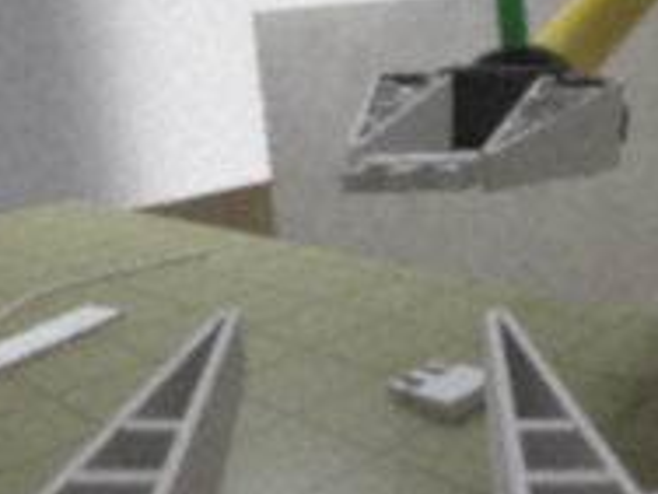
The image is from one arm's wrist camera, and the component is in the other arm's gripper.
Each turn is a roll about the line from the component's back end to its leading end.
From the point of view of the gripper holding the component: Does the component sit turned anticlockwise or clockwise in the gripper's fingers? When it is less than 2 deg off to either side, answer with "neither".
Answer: clockwise
